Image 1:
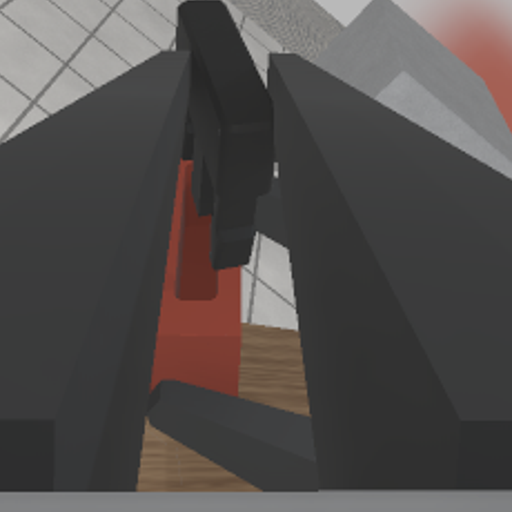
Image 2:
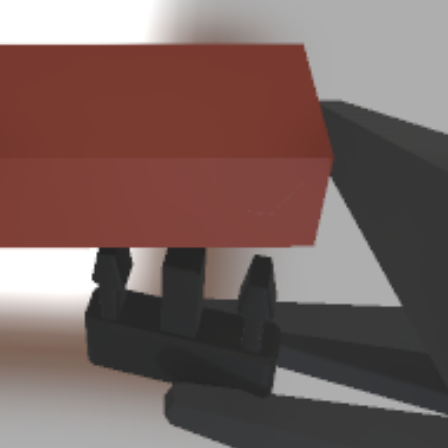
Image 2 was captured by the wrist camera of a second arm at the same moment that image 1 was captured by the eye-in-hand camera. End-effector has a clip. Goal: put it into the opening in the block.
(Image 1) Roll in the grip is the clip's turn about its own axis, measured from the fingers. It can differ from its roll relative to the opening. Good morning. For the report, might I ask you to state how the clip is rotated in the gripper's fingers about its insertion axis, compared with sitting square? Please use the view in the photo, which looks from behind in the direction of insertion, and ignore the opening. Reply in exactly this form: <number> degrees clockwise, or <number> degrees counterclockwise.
15 degrees counterclockwise
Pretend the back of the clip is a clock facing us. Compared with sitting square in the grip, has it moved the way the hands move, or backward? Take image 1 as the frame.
It has moved backward, 15°.
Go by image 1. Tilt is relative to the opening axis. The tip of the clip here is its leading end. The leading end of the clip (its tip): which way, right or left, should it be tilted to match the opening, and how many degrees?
Right, 2°
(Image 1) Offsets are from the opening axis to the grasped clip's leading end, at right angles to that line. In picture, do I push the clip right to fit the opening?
No
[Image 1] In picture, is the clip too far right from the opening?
Yes
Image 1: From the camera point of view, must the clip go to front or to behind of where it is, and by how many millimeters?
To behind, 4.4 mm
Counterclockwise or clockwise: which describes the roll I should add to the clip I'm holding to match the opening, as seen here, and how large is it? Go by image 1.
Clockwise, 15°.
